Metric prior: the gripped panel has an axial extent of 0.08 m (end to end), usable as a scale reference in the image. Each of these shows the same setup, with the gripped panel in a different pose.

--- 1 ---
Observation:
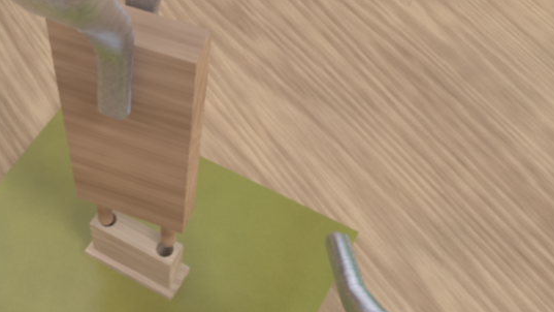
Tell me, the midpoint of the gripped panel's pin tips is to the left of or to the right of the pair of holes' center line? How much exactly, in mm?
0 mm
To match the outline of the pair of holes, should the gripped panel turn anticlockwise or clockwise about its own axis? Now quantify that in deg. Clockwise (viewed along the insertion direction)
Clockwise, 9 degrees
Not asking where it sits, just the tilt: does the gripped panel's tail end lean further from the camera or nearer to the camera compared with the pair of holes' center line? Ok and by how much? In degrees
0 degrees
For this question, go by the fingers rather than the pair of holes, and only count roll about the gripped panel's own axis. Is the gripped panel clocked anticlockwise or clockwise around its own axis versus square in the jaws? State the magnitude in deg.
0 degrees

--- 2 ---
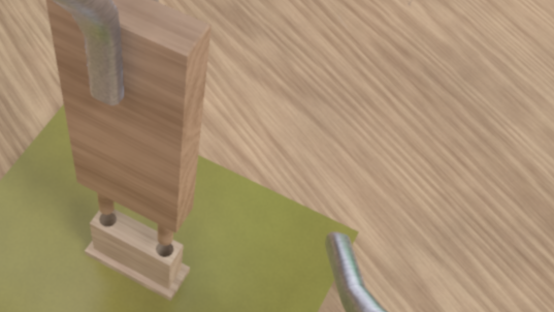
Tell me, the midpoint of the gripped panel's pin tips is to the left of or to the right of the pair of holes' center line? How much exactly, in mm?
0 mm
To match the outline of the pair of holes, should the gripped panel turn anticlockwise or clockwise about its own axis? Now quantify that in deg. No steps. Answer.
0 degrees
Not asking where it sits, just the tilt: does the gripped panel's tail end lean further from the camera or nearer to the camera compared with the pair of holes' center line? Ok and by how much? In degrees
0 degrees
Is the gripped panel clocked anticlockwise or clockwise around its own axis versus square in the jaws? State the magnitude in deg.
0 degrees

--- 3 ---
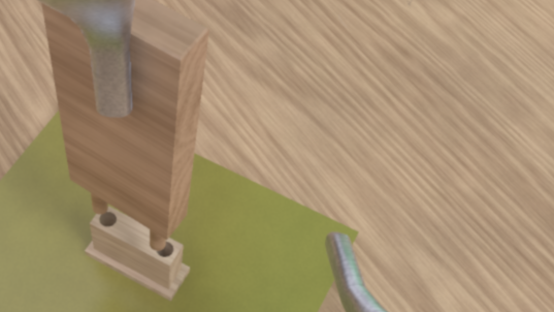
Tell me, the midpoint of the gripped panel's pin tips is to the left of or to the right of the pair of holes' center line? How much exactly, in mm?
Left, 2 mm
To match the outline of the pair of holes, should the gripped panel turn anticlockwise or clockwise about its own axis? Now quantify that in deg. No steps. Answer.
Anticlockwise, 4 degrees
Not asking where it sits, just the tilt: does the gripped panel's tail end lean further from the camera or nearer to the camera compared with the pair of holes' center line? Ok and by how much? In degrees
Nearer, 1 degree
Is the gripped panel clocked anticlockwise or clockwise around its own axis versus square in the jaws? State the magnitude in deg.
Clockwise, 31 degrees

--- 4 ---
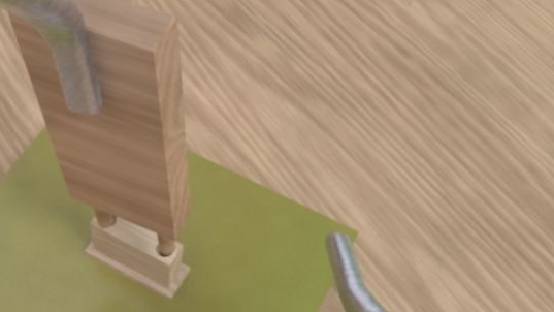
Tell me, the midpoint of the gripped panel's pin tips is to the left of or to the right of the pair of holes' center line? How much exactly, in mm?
0 mm
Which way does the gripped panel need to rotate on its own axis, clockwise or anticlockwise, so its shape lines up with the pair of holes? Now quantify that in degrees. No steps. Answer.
Clockwise, 3 degrees
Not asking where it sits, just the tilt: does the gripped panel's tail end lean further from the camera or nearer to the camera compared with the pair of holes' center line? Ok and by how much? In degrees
Further, 2 degrees
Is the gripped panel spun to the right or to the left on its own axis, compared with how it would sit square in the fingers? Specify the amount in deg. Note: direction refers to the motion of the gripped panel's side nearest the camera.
Left, 9 degrees

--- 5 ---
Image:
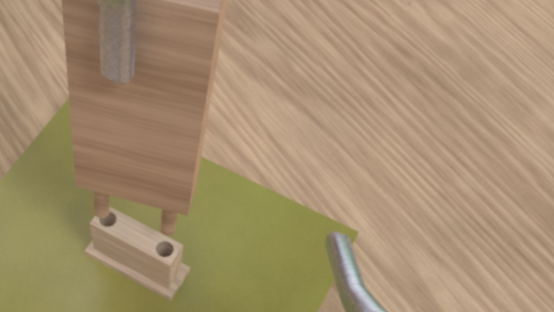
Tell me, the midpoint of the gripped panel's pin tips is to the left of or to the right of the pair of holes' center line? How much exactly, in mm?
0 mm
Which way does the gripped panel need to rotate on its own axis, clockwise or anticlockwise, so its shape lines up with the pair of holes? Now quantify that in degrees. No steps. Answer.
Clockwise, 15 degrees
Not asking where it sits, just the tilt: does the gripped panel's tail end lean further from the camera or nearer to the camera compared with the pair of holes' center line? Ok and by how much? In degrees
Further, 4 degrees
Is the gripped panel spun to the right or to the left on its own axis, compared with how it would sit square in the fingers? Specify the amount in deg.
Right, 15 degrees

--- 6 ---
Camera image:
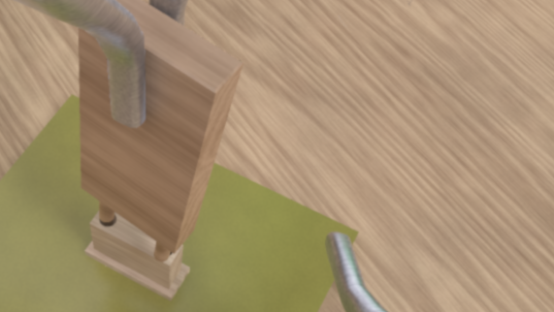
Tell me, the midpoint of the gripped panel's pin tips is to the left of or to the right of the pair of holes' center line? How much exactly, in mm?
Left, 1 mm
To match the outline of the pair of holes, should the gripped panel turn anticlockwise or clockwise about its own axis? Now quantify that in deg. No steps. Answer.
Anticlockwise, 6 degrees
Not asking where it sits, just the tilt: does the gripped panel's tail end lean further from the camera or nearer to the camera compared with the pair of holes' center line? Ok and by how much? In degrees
Nearer, 2 degrees
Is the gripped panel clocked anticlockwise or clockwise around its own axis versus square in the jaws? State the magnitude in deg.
Clockwise, 6 degrees

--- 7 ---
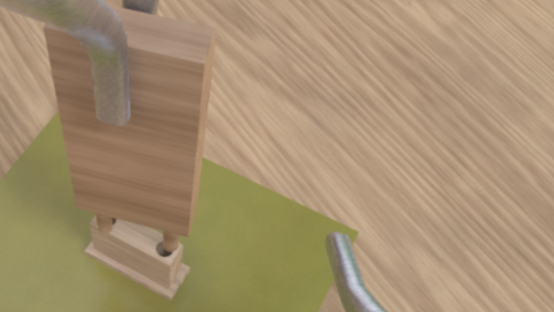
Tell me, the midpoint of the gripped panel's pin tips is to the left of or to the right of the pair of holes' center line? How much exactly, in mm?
0 mm
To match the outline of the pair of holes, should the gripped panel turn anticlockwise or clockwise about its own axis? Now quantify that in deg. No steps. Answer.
Clockwise, 14 degrees
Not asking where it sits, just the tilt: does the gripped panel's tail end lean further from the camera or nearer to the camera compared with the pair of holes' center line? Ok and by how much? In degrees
0 degrees
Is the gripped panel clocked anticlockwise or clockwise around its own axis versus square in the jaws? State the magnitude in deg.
Anticlockwise, 6 degrees

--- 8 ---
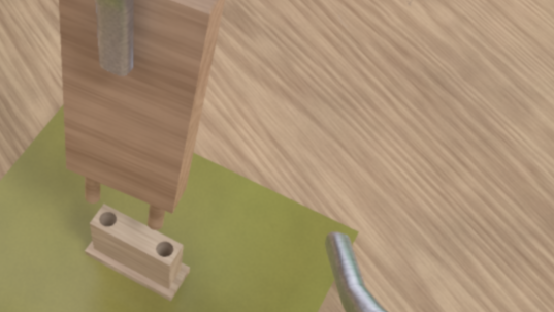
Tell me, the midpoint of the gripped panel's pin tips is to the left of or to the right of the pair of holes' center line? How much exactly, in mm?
Left, 3 mm
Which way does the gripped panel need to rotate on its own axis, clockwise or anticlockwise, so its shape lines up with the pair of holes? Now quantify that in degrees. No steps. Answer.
Clockwise, 6 degrees
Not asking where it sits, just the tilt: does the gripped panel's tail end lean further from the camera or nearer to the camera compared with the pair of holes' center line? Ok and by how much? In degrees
Further, 2 degrees
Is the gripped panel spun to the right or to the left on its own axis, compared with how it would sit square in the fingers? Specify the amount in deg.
Right, 1 degree
